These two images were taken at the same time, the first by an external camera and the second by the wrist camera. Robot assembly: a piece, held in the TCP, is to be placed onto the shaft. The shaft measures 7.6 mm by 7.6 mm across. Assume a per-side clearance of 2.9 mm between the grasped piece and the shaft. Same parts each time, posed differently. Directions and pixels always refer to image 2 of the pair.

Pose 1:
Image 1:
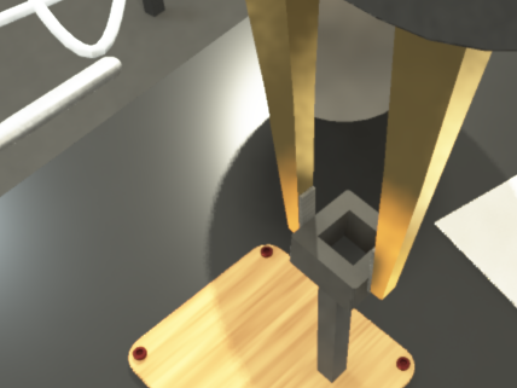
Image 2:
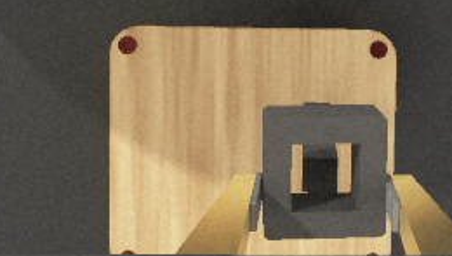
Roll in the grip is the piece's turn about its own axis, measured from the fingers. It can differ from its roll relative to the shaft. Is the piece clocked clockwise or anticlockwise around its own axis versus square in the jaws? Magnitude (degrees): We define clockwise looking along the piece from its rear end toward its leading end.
anticlockwise, 0.1°
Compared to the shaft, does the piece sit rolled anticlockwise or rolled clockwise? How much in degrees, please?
anticlockwise, 0.6°
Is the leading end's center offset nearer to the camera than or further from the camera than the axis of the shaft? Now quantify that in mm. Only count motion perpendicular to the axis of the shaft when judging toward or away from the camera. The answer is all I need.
nearer, 4.1 mm
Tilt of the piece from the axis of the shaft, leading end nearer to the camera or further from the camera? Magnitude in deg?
further, 1.1°

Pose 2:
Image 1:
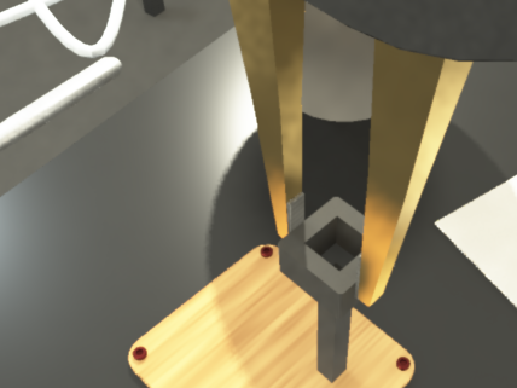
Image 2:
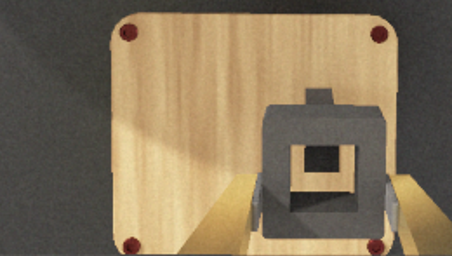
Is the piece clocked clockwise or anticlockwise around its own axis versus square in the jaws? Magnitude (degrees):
0.0°
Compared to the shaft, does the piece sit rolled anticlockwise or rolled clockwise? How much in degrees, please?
0.0°
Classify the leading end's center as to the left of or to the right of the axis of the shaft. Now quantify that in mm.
0.0 mm
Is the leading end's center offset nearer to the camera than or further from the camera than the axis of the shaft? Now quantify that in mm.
0.0 mm
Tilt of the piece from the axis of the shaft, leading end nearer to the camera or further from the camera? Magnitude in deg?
0.0°

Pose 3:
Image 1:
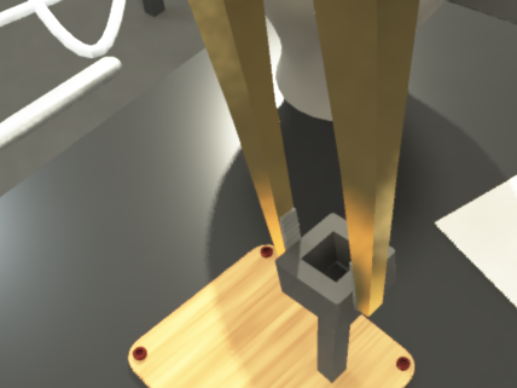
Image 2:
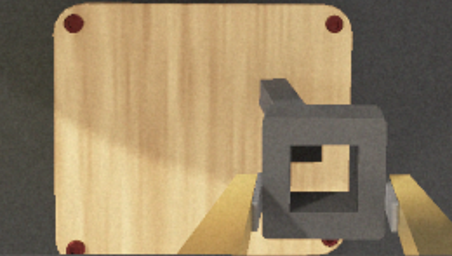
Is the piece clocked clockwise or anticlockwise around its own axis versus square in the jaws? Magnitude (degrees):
0.0°
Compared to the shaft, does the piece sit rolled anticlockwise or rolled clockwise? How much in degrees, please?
anticlockwise, 0.6°
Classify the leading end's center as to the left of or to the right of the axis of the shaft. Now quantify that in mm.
right, 3.3 mm
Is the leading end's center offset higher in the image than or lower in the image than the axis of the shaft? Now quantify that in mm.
lower, 2.9 mm
